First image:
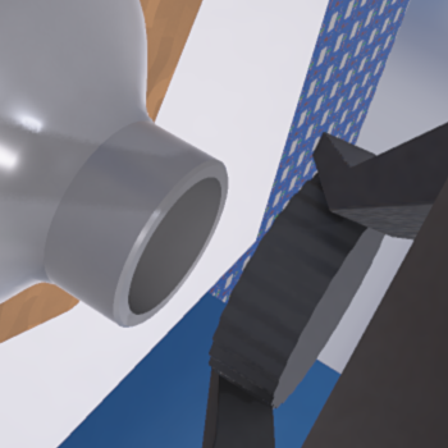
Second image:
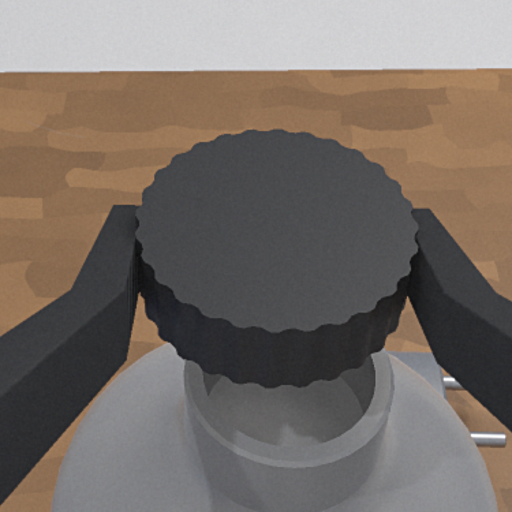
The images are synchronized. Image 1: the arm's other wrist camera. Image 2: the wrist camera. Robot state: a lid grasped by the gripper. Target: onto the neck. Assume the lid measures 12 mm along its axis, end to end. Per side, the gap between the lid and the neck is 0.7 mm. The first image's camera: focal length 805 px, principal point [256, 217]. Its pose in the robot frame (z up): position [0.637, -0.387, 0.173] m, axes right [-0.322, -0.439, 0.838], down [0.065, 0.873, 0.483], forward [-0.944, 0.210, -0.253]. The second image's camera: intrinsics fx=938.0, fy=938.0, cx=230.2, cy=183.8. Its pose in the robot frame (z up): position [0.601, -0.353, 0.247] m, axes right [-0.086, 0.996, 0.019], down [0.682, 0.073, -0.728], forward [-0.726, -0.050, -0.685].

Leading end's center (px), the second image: [272, 276]
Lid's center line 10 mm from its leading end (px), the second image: [275, 227]
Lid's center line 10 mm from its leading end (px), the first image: [326, 301]
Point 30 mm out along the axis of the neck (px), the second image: [303, 231]
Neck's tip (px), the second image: [289, 370]
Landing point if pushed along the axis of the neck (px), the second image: [267, 341]
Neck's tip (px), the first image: [177, 246]
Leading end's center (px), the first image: [274, 270]
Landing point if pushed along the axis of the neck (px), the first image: [198, 225]
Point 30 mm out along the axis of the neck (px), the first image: [334, 341]
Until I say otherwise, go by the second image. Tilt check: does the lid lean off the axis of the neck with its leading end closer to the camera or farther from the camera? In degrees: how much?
0°
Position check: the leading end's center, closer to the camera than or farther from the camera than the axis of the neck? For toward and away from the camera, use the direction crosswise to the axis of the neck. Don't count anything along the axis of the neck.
Farther
